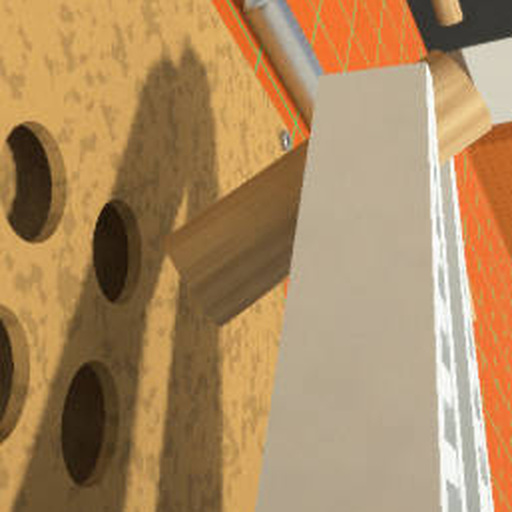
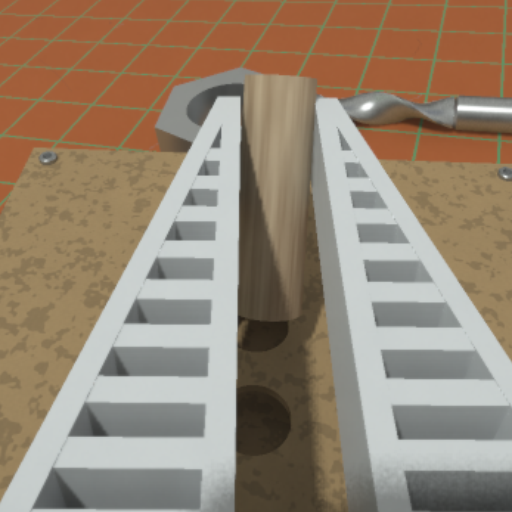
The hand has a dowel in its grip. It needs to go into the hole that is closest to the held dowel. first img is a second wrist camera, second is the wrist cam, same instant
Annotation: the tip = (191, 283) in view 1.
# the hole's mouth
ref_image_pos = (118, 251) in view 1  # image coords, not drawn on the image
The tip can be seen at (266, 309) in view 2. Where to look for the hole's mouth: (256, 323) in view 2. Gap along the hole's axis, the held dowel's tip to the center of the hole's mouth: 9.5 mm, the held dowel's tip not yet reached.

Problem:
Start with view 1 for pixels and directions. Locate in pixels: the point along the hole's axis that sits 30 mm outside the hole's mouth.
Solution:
(353, 224)
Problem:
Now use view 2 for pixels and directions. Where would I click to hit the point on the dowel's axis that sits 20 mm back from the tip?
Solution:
(273, 199)
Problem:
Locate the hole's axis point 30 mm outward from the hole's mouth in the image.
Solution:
(260, 207)
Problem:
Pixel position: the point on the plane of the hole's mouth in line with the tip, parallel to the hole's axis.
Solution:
(264, 343)
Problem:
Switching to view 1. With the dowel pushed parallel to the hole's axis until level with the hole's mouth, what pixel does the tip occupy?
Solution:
(119, 290)
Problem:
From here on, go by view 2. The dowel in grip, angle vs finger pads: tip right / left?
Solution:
Left
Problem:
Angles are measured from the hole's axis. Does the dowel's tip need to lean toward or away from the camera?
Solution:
It needs to lean away from the camera.
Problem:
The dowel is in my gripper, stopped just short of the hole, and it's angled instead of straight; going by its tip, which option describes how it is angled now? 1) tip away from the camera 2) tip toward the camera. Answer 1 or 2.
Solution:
2
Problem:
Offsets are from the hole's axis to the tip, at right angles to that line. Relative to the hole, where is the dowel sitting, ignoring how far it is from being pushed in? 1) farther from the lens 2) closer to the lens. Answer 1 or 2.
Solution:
2
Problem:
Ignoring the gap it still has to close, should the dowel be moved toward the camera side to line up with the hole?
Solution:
No
